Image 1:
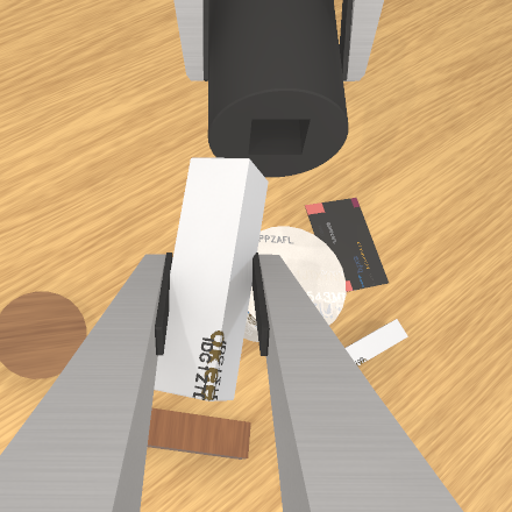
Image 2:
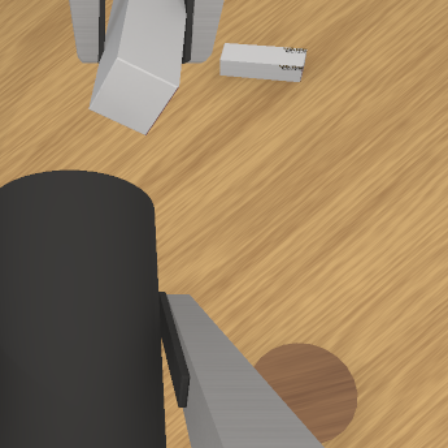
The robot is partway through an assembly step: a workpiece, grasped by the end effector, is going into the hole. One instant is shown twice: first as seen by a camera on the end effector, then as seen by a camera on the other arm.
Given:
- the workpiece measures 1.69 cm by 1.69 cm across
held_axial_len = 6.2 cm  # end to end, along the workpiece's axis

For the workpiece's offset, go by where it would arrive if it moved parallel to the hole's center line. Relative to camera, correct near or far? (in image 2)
Far
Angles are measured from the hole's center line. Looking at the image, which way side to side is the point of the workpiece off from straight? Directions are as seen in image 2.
Left
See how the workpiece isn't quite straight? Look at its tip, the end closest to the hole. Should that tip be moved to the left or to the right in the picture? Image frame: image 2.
Right
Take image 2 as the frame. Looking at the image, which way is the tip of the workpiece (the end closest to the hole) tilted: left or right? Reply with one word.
left
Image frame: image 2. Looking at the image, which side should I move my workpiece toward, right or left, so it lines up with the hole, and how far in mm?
Left, 17 mm
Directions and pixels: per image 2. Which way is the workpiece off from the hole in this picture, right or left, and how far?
Right, 17 mm
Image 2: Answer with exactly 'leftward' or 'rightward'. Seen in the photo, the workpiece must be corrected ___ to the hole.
leftward
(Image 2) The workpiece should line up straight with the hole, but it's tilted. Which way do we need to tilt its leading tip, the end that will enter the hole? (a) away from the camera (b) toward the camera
a
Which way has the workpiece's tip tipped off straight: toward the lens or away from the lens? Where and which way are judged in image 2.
Toward the lens, by 16°.
